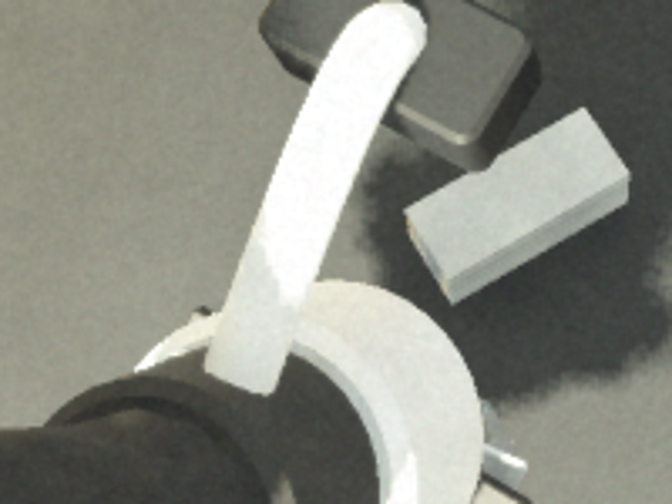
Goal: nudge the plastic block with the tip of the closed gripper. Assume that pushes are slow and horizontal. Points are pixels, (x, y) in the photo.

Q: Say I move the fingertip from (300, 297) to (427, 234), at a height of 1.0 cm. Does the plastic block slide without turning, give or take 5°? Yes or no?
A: Yes
